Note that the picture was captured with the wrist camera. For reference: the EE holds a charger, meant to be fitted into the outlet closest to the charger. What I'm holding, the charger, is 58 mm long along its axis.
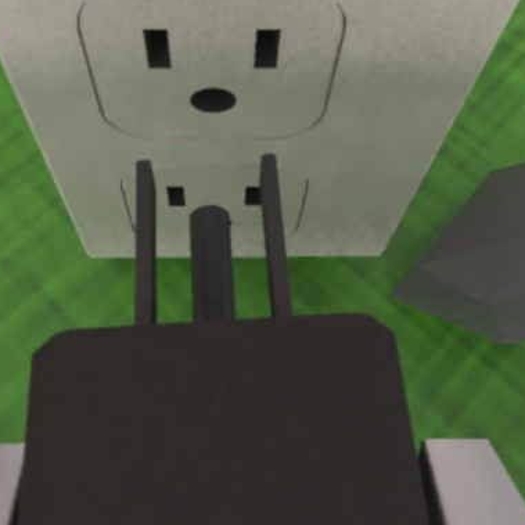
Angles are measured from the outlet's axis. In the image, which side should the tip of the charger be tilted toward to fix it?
Right

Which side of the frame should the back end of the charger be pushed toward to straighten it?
Left
